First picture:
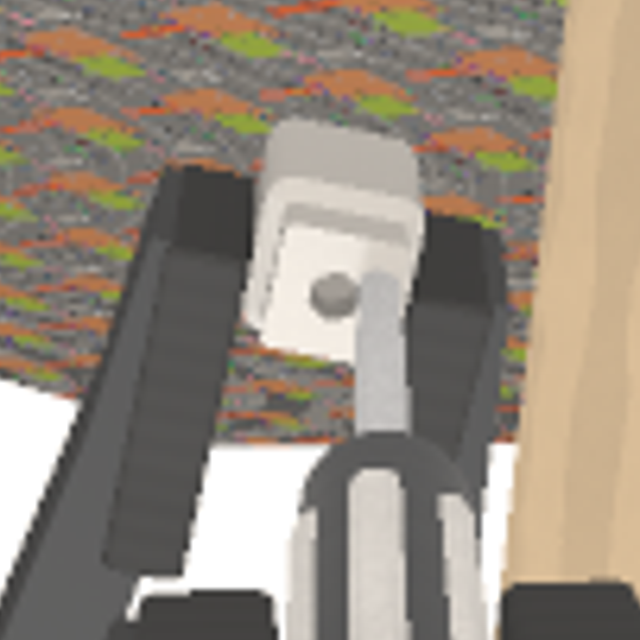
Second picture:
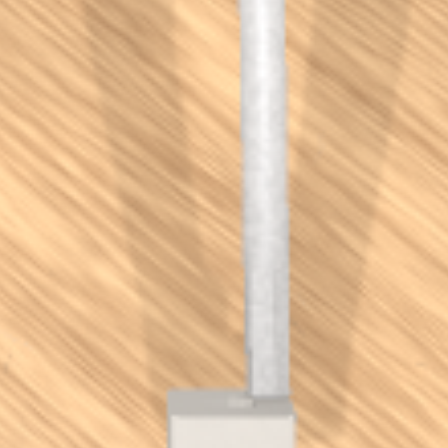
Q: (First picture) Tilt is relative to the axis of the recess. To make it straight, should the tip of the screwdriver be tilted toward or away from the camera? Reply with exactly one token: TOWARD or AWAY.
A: TOWARD

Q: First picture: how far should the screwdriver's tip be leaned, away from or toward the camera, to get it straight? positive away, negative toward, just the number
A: -2°

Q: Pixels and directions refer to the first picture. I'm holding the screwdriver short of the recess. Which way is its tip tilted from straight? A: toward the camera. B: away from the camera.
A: B

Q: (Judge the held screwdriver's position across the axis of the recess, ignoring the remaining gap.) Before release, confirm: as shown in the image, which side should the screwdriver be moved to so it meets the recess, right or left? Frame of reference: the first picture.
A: Left

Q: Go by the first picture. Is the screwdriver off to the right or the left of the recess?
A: It's off to the right.

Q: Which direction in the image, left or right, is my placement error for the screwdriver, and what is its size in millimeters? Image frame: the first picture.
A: Right, 3.3 mm
